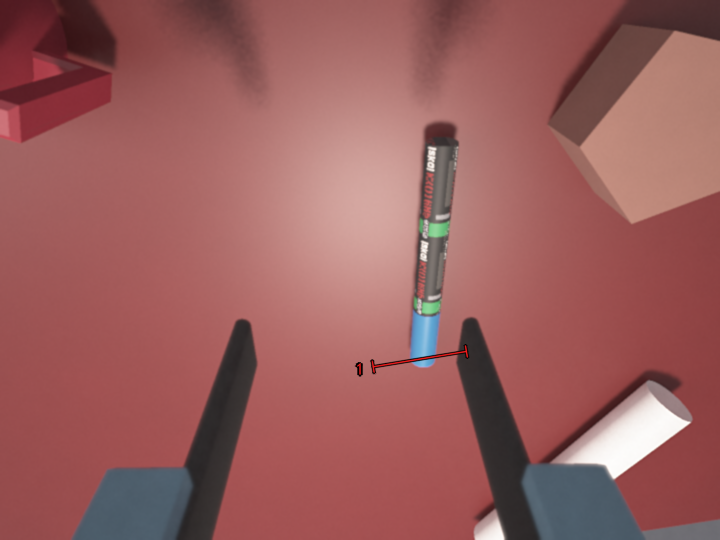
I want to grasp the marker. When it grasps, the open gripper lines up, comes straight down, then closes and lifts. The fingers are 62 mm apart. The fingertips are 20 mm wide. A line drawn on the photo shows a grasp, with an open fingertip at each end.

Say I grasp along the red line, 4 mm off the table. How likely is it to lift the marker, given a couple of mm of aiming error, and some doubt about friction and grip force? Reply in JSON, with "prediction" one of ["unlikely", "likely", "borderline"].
{"prediction": "unlikely"}
